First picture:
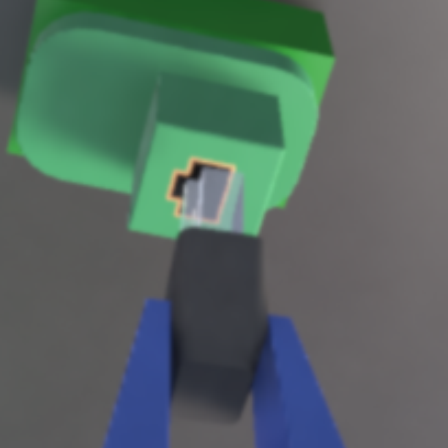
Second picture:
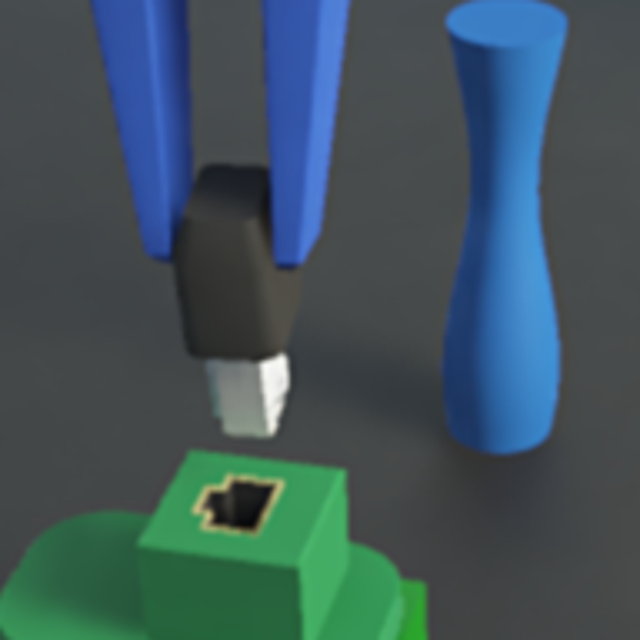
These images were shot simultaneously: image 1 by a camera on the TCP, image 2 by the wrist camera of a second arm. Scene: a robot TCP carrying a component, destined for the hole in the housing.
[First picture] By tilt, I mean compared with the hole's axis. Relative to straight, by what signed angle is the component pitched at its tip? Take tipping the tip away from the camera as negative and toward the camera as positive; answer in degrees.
+7°
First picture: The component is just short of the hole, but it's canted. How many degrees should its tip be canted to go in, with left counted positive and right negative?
+2°
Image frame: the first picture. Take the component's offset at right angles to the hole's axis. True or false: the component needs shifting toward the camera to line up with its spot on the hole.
False
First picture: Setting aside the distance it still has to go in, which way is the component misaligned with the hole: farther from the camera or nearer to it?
Nearer
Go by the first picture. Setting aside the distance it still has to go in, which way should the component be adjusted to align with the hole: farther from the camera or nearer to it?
Farther
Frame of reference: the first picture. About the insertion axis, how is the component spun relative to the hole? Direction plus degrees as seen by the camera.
CCW 5°
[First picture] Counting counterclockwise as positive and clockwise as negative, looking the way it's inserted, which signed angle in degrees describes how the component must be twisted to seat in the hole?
-5°
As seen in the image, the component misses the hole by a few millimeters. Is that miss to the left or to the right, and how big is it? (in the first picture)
To the right, 2.2 mm
